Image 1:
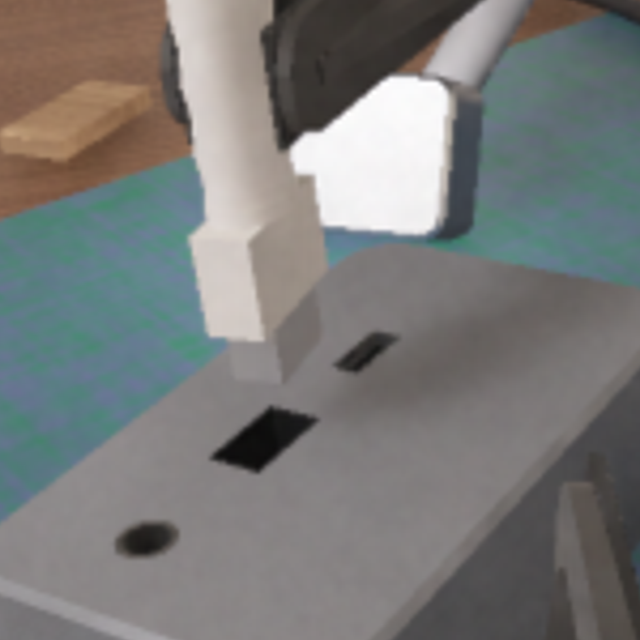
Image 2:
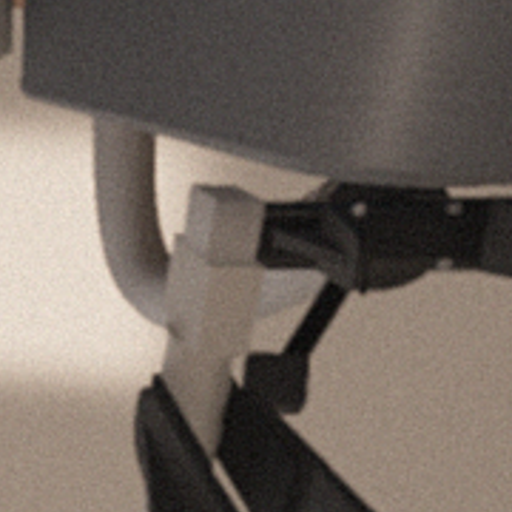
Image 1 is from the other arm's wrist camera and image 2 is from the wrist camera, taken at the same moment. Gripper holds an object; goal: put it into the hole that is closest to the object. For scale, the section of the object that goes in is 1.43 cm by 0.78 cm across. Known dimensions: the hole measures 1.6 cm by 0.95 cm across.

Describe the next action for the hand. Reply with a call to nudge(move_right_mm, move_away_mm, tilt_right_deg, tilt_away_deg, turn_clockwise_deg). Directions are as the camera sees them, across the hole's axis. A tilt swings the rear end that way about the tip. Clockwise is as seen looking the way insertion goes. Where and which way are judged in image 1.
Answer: nudge(-4.1, -2.4, 0, 0, 11)
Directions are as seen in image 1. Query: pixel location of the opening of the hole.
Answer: [264, 438]
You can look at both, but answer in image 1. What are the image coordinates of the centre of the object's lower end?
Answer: [279, 359]
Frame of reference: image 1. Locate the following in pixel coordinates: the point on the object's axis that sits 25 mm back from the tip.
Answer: [253, 202]
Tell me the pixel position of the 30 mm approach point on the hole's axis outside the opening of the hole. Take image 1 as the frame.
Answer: [232, 257]
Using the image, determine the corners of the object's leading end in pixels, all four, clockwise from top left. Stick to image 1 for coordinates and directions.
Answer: [276, 334], [321, 339], [283, 386], [236, 380]
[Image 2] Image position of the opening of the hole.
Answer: [215, 114]
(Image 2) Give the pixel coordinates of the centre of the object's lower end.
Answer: [225, 191]
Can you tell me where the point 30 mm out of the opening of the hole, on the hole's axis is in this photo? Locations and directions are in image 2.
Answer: [187, 291]
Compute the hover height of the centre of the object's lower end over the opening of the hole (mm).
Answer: 11
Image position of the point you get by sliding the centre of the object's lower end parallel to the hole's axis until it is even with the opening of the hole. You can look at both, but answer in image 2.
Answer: [238, 116]
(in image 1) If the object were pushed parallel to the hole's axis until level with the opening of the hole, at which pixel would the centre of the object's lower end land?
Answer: [290, 425]
